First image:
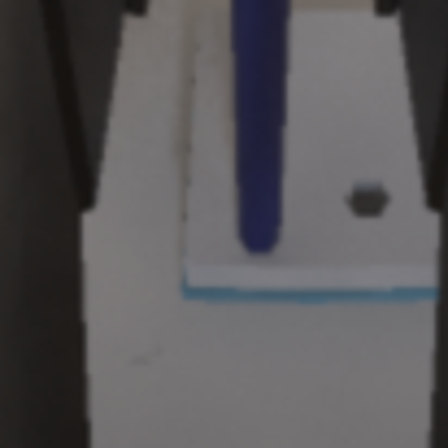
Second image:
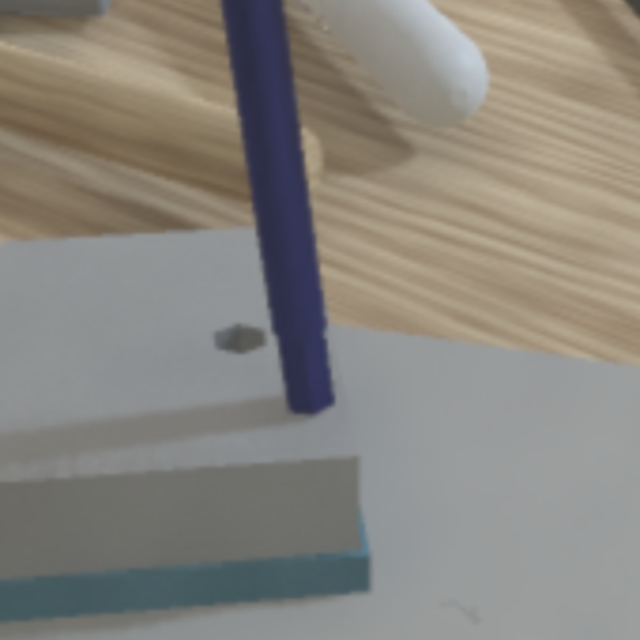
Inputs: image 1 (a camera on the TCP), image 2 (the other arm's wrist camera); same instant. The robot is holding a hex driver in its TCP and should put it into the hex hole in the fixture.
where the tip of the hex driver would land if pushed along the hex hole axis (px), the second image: (310, 406)

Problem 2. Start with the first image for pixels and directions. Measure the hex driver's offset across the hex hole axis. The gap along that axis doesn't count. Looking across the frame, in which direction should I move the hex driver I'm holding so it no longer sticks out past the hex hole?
To the right.

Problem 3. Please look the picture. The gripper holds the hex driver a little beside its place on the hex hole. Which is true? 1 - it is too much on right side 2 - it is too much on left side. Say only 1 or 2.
2
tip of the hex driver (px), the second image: (310, 403)
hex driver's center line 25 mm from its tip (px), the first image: (259, 167)
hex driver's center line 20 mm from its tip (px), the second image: (288, 248)
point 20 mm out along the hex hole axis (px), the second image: (230, 186)
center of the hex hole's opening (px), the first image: (367, 198)
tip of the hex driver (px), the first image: (259, 239)

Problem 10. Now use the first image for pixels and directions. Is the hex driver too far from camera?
No
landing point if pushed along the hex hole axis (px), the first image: (259, 240)
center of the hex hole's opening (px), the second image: (239, 339)
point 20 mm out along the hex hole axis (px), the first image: (378, 150)
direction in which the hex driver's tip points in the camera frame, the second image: [0.07, 0.75, 0.66]
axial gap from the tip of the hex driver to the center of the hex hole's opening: 0.4 mm

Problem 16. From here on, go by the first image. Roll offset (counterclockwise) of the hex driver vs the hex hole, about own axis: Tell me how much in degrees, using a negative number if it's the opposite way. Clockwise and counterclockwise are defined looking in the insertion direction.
+1

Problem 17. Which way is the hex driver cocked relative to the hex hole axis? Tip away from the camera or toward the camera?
toward

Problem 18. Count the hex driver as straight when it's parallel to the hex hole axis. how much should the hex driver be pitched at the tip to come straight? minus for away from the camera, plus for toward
-5°

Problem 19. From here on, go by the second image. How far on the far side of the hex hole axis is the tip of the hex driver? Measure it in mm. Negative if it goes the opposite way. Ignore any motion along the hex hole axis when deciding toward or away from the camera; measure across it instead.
-15.5
